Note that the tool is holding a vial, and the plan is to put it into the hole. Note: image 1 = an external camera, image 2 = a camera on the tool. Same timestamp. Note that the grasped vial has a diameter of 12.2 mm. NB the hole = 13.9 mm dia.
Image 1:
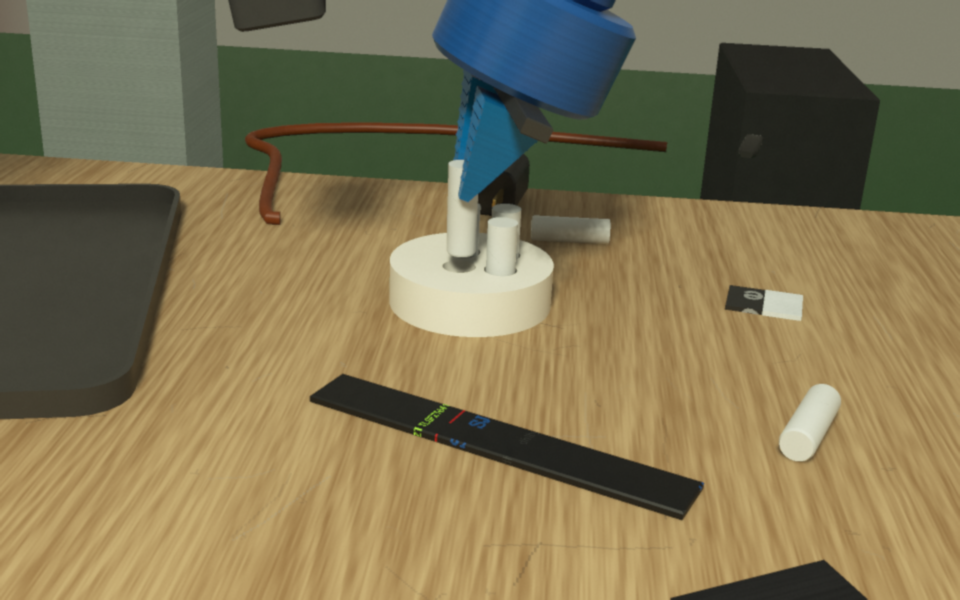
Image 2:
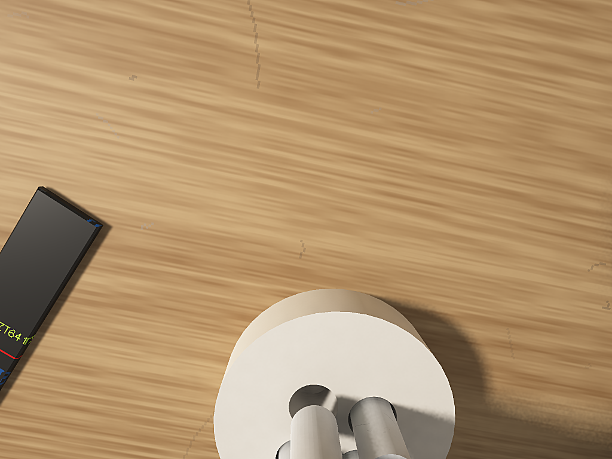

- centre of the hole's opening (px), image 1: [459, 266]
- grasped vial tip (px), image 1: [461, 252]
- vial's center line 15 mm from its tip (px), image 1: [462, 217]
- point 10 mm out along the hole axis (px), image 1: [459, 243]
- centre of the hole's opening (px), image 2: [313, 407]
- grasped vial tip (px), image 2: [313, 423]
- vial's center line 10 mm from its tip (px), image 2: [315, 451]
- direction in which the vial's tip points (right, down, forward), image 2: [-0.02, -0.18, 0.98]
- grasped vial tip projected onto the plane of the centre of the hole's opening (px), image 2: [312, 408]
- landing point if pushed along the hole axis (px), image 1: [460, 266]
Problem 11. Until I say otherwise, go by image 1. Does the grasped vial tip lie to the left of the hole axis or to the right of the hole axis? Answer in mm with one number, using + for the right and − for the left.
0.6
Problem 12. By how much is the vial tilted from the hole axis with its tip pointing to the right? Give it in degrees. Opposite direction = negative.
0
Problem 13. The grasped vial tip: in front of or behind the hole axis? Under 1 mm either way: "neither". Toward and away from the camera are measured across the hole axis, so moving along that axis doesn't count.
neither
